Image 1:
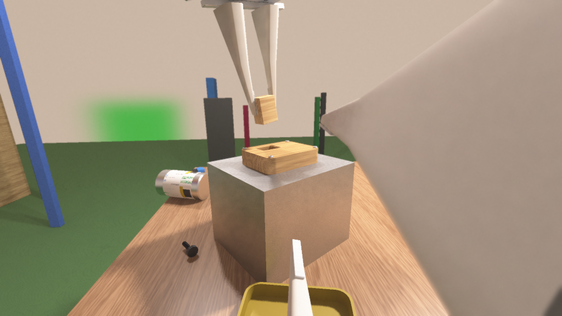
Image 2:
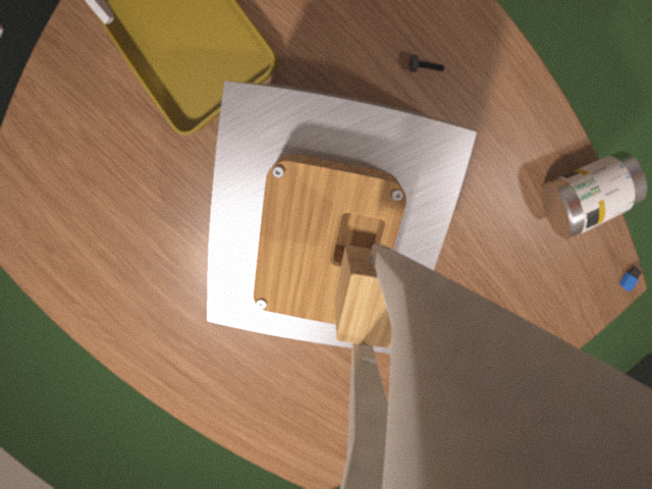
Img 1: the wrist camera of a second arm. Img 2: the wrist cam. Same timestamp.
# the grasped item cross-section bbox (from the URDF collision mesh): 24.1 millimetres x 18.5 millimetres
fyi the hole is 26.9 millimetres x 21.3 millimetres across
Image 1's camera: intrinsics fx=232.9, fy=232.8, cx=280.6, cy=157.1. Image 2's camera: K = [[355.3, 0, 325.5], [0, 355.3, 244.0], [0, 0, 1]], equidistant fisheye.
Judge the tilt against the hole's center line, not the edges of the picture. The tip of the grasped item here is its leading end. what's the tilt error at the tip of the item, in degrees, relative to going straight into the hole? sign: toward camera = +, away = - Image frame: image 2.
-9°
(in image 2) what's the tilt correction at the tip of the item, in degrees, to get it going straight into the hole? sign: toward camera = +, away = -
+9°
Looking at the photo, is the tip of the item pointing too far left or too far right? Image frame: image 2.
It's pointing too far left.
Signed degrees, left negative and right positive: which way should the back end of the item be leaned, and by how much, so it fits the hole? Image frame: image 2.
-4°
